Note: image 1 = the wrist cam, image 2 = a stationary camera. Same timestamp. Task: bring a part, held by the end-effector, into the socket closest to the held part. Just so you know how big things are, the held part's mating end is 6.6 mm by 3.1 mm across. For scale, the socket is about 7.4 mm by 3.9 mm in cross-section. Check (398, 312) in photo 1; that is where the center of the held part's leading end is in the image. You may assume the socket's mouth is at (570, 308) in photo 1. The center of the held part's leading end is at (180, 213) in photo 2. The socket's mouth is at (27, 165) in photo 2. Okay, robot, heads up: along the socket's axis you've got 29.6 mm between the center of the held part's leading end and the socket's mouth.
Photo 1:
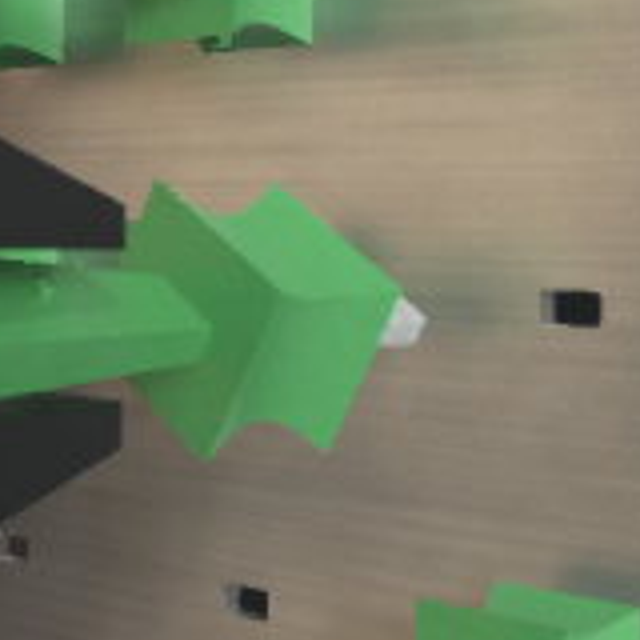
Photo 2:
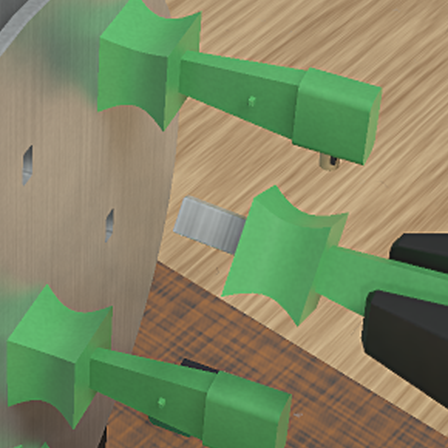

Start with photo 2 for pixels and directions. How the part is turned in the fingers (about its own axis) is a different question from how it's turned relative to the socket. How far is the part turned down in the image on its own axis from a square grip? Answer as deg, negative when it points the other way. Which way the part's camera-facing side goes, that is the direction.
-30

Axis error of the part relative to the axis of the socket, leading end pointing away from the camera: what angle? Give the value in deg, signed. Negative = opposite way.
-3

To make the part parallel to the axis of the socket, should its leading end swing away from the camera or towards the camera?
away

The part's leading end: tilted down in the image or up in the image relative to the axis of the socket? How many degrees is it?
3 degrees up

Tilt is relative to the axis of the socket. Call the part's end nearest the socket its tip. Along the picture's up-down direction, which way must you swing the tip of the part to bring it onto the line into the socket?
Downward

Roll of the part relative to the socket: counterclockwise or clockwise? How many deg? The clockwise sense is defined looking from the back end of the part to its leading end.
30 degrees clockwise

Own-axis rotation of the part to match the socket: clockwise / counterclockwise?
counterclockwise

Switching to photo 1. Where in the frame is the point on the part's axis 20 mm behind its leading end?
(240, 316)

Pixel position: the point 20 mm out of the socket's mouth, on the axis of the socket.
(457, 312)

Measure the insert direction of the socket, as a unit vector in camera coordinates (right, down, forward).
[0.71, 0.02, 0.70]

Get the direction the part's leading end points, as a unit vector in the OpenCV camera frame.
[0.77, 0.02, 0.64]

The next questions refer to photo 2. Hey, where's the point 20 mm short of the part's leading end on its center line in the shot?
(287, 254)

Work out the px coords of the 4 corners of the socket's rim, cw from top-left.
(32, 143), (32, 175), (22, 187), (22, 155)

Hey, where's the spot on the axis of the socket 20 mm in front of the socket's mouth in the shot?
(130, 197)

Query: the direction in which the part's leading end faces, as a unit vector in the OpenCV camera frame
[-0.92, -0.33, 0.20]

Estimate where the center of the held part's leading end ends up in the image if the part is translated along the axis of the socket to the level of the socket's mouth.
(27, 165)

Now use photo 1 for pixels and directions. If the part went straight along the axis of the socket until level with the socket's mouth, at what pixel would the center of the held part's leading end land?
(571, 306)

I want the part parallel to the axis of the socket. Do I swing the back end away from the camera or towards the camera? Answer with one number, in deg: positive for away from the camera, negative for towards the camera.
-5
